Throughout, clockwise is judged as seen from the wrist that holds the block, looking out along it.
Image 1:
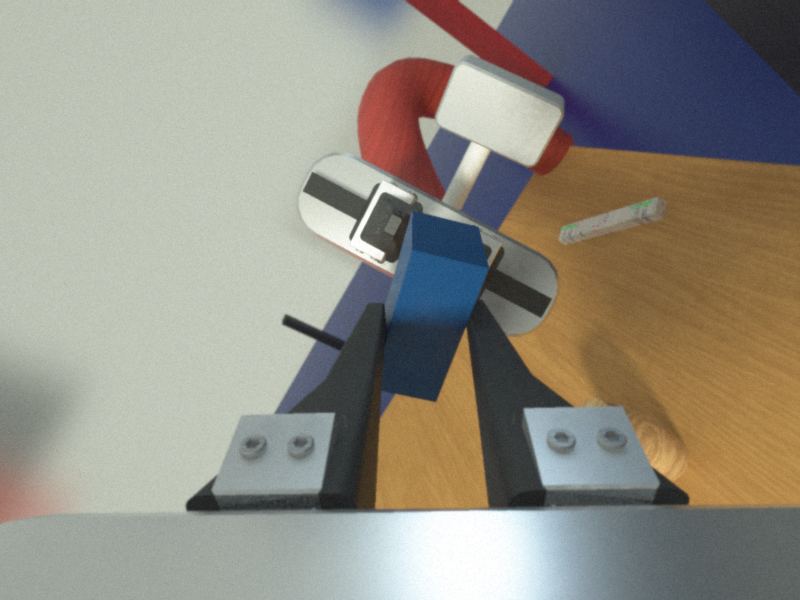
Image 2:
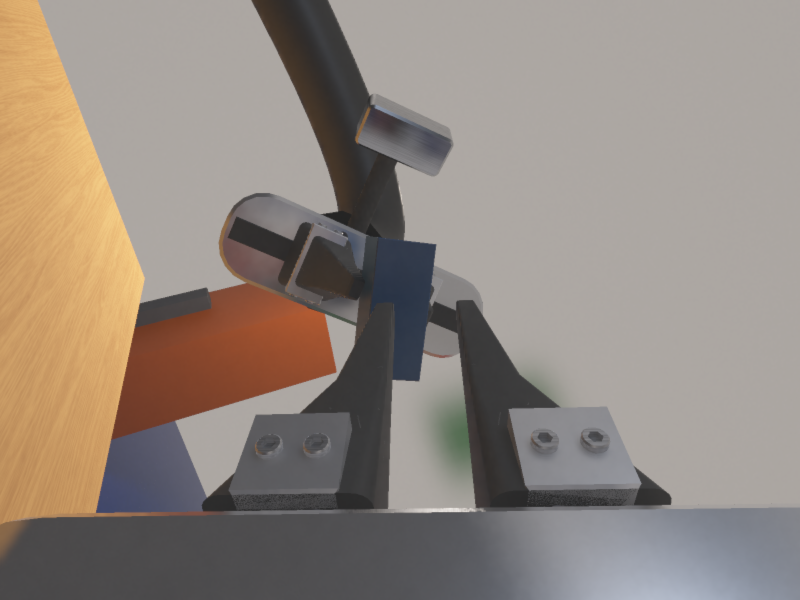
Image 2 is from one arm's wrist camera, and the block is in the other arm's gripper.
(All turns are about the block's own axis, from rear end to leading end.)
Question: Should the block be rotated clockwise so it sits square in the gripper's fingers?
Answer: no
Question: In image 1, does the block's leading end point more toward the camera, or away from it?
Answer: away
